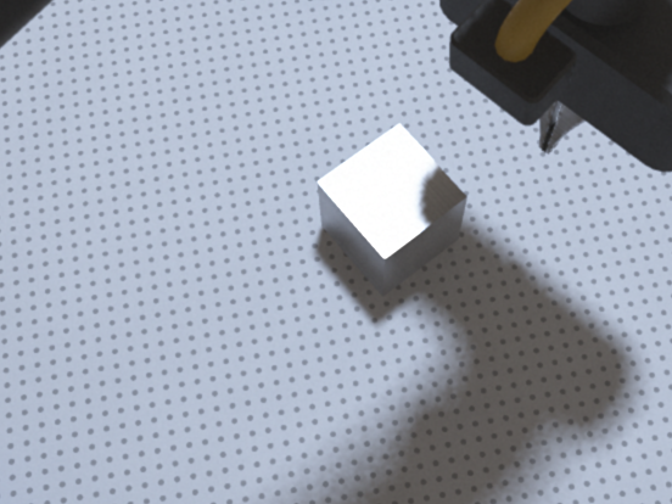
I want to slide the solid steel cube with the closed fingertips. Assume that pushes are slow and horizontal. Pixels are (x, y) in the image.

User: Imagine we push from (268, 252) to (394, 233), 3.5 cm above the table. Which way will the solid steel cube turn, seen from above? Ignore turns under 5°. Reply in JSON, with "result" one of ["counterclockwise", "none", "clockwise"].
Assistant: {"result": "counterclockwise"}
